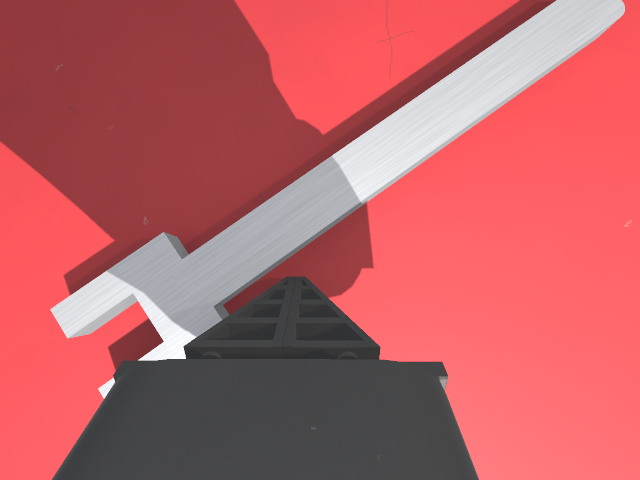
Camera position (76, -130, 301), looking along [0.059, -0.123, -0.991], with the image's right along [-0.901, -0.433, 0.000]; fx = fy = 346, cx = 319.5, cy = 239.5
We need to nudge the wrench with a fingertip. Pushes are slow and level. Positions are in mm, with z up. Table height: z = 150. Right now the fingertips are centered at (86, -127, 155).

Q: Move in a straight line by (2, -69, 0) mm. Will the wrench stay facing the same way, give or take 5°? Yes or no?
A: Yes

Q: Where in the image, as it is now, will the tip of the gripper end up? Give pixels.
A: (360, 140)

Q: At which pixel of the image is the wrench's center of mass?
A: (342, 185)

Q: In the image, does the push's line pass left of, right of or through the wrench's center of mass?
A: Through it
